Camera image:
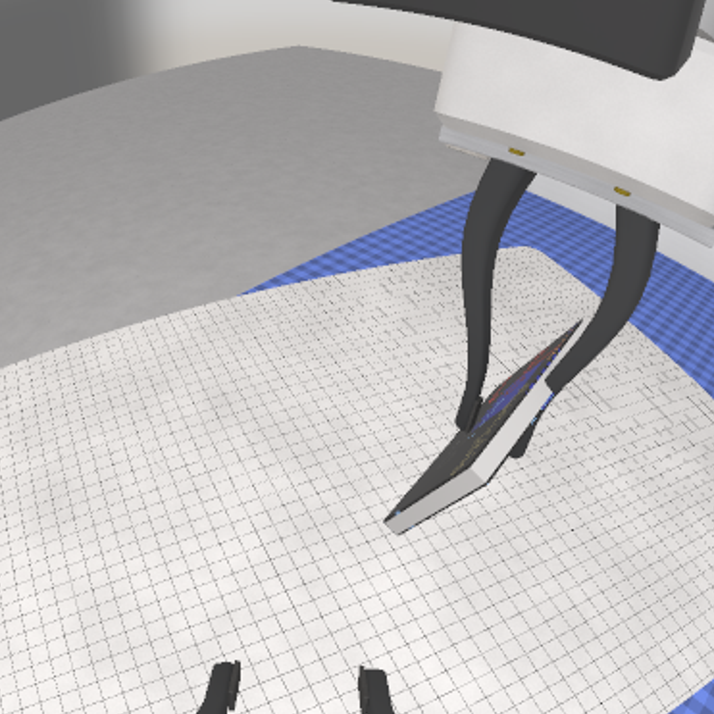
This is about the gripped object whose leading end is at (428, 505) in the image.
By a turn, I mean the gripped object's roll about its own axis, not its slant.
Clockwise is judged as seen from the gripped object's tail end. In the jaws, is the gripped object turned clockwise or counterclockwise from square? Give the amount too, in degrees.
Counterclockwise, 26 degrees

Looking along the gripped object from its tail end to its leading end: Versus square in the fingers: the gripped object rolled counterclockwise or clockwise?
Counterclockwise
